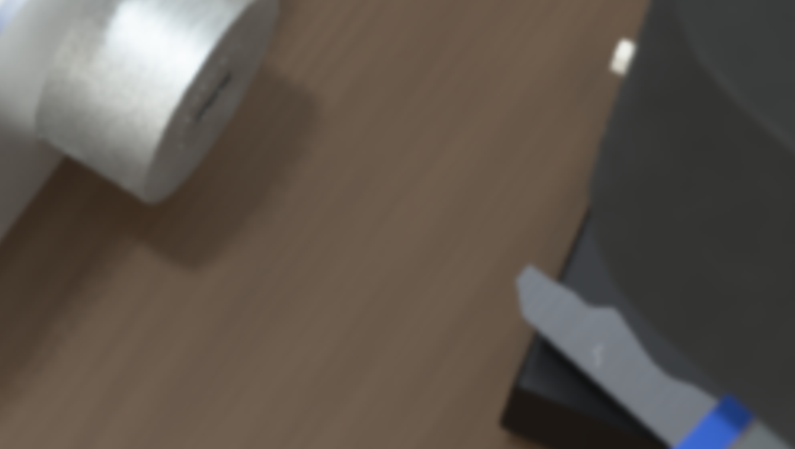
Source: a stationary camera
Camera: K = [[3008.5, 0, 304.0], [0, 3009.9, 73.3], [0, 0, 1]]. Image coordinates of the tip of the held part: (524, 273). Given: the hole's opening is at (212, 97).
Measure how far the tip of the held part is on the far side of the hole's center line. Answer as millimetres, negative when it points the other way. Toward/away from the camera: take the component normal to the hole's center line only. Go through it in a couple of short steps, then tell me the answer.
Tip at (524, 273), hole at (212, 97)
Gap along the axis ≈ 38.7 mm
Pushed straight in, it lands at (213, 86)
Its miss has a component of 5.4 px nearer to the camera
Scale that way ≈ 2.05 px/mm
Offset = 5.4 / 2.05 = 2.6 mm
Final answer: -2.6

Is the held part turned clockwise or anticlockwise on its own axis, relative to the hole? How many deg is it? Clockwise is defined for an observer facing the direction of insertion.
Anticlockwise, 24°

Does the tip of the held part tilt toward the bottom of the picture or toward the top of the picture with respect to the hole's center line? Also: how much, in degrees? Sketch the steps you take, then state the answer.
Tip at (524, 273)
20 mm back along its center line: (670, 400)
If it were straight, that would be at (691, 373)
The difference has a component of 33.7 px toward the bottom of the picture
At about 9.76 px/mm, that's 33.7 / 9.76 = 3.5 mm
Its rear end leans asin(3.5 / 20) = 10° that way, so its tip points toward the top of the picture
Final answer: Up, 10°

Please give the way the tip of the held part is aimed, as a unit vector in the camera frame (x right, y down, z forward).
[-0.73, -0.63, 0.27]
